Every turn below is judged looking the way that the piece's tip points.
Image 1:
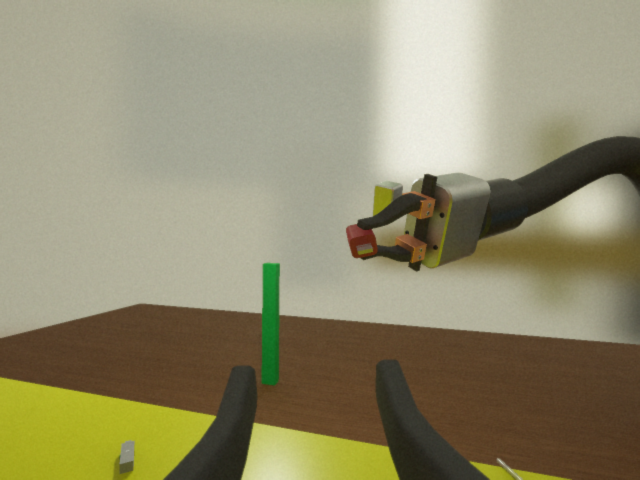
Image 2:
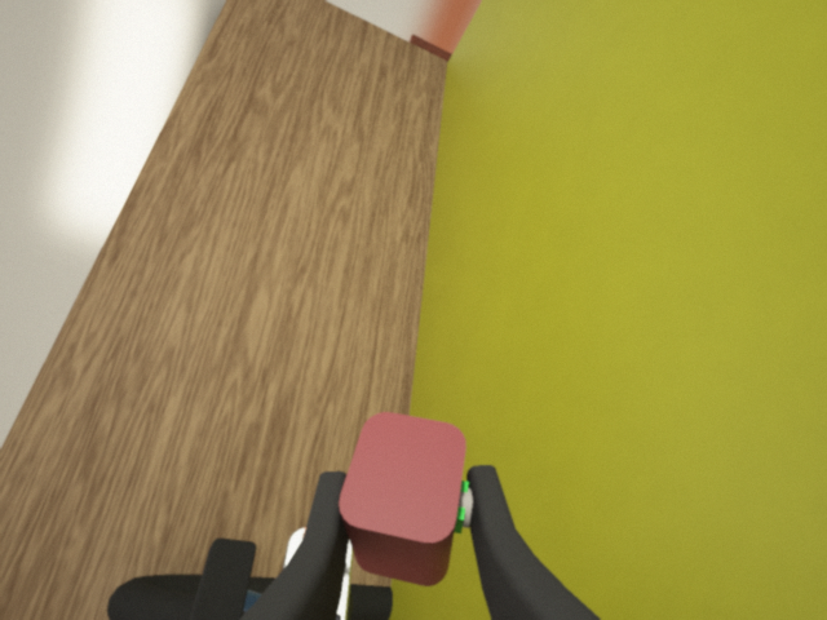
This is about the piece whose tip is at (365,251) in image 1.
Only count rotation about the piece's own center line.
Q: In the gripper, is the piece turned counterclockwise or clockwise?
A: clockwise

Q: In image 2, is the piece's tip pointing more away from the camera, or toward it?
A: away

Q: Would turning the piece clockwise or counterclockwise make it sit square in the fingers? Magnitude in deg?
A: counterclockwise, 14.3°

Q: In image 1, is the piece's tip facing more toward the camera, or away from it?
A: toward
